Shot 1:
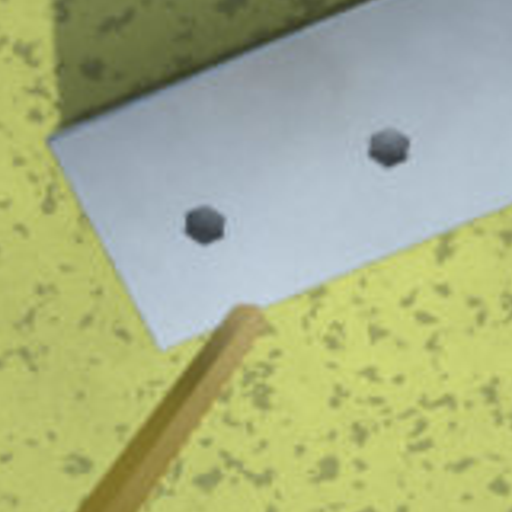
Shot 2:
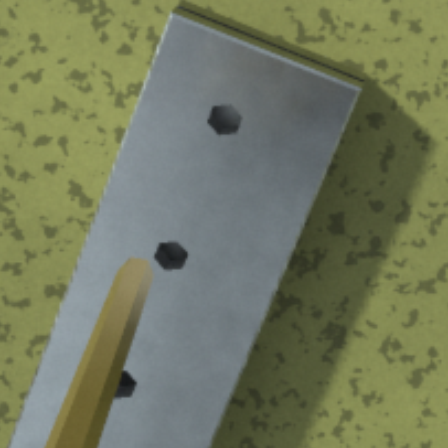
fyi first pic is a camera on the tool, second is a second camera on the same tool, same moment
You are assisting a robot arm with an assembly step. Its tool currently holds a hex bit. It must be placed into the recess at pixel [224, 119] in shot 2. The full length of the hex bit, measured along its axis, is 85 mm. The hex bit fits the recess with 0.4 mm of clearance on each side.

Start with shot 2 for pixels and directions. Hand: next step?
Tilt the hex bit's back end 7.8° left and 4.6° toward the bottom of the picture, pivoting on its tip. Twist it 22.3° counterclockwise, as seen from its back end. Move the hex bit 4 mm right and 7 mm toward the top of the picture. Then guide it straight in.
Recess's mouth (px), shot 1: (204, 225)
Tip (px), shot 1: (247, 320)
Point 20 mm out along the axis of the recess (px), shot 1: (177, 298)
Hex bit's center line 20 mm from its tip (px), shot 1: (176, 419)
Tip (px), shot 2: (136, 271)
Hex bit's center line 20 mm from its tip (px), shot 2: (109, 343)
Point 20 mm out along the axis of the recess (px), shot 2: (191, 172)
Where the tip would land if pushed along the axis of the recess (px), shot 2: (198, 171)
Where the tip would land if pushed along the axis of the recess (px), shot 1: (278, 201)

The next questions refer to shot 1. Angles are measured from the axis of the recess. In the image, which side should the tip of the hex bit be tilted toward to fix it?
Left

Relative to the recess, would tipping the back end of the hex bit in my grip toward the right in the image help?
Yes
